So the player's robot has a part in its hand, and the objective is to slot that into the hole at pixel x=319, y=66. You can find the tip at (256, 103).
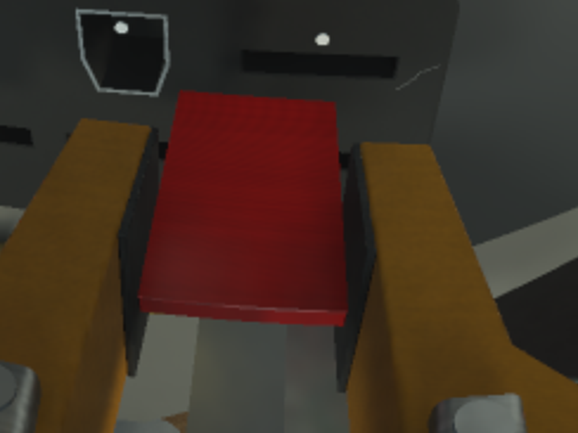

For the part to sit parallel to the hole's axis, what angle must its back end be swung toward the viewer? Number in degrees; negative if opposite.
0

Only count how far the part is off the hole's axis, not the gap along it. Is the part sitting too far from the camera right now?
Yes

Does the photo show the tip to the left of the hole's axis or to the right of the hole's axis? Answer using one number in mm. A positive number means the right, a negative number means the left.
-9.5

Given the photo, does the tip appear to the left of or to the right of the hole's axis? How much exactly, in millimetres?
9.5 mm left

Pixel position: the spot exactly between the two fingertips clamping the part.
(249, 209)

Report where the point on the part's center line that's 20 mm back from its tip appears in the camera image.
(249, 203)

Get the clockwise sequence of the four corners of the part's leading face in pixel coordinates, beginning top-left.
(179, 89), (335, 100), (332, 116), (180, 105)

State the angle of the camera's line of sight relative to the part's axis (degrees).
40

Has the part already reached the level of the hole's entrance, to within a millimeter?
no

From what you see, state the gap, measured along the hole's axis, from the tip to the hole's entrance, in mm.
8.3

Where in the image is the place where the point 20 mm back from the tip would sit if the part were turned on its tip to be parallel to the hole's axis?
(249, 203)

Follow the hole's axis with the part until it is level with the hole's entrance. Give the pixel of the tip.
(259, 70)

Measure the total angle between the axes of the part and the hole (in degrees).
0
